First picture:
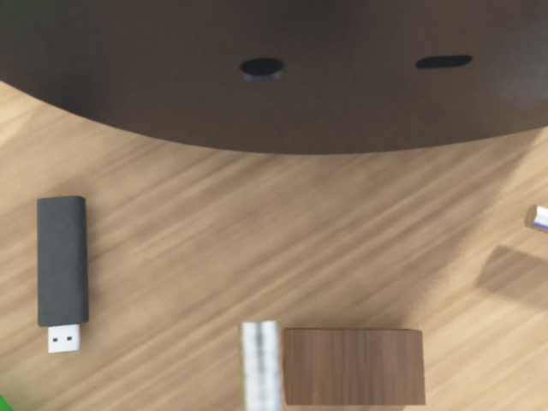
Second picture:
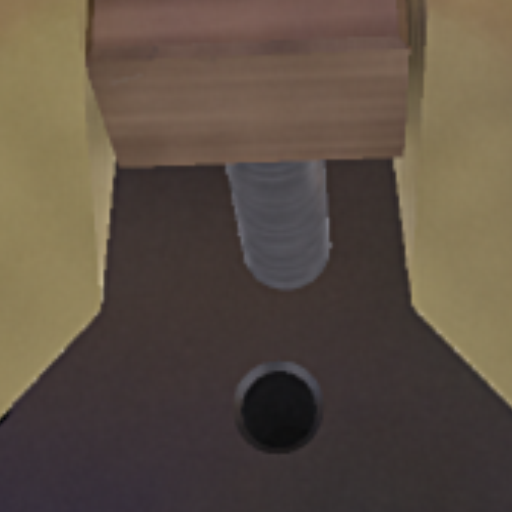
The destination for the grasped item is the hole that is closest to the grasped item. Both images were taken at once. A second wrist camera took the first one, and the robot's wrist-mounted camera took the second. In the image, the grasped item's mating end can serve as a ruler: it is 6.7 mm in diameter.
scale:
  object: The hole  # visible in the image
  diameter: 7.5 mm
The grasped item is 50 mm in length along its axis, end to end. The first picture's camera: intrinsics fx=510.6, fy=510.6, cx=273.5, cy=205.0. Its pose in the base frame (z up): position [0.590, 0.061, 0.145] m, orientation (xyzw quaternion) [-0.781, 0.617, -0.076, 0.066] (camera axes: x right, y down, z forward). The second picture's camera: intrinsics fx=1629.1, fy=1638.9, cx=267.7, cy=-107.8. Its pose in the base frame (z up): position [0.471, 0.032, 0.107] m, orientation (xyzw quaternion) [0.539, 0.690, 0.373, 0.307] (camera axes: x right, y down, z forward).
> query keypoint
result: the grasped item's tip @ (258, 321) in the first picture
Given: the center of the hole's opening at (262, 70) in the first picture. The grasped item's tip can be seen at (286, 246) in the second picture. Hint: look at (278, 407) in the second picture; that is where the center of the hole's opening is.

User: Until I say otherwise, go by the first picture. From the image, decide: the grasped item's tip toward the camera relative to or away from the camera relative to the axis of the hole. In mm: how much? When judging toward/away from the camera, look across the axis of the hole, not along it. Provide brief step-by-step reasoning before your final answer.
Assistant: The first picture: tip at (258, 321), hole at (262, 70)
The second picture: tip at (286, 246), hole at (278, 407)
Let g be the gap along the axis, d the offset away from the first picture's camera, and s the offset to the right in the first picture
s ≈ -3.2 mm
In the first picture it looks 38.0 mm out along the axis: 0.9 g + 0.44 d + 0.01 s = 38.0
In the second picture it looks 11.3 mm out along the axis: 0.26 g + 0.94 d + 0.21 s = 11.3
Solving: g = 41.7 mm, d = 1.2 mm
=> away, 1.2 mm
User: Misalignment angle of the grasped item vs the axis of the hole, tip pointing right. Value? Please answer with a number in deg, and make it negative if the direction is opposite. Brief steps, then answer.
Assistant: Tip at (258, 321)
10 mm back along its center line: (262, 388)
If it were straight, that would be at (262, 388)
The difference has a component of 0.8 px left
At about 6.54 px/mm, that's 0.8 / 6.54 = 0.1 mm
Its rear end leans asin(0.1 / 10) = 1° that way, so its tip points right
=> 1
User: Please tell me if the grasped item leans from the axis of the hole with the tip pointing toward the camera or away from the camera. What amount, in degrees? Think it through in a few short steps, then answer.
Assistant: Tip at (258, 321)
10 mm back along its center line: (262, 388)
If it were straight, that would be at (262, 388)
The difference has a component of 0.1 px toward the camera
At about 1.02 px/mm, that's 0.1 / 1.02 = 0.1 mm
Its rear end leans asin(0.1 / 10) = 1° that way, so its tip points away from the camera
=> away, 1°
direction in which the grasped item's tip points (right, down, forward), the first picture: [-0.06, -0.98, 0.20]
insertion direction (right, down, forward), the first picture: [-0.07, -0.98, 0.19]
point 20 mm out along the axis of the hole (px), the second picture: (264, 345)
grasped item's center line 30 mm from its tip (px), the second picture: (265, 77)
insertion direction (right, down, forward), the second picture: [0.07, 0.53, 0.84]
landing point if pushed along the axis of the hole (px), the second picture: (310, 396)
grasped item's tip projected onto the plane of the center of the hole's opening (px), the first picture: (243, 74)
